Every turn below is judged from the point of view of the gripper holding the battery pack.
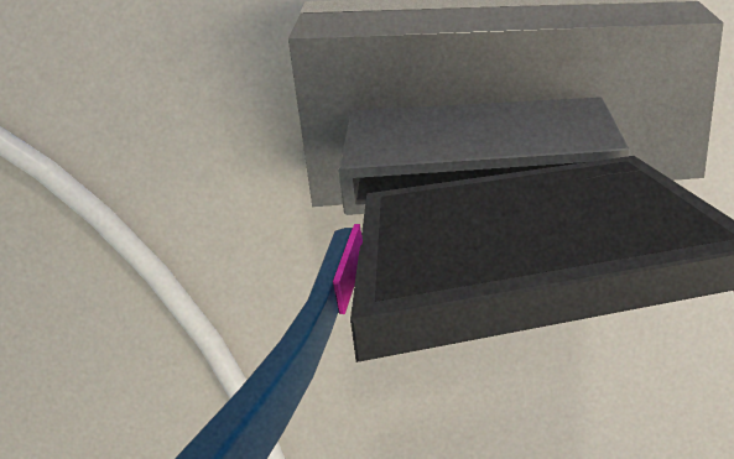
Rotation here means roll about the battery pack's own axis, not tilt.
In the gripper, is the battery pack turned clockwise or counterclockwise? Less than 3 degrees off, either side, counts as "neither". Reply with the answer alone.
Counterclockwise
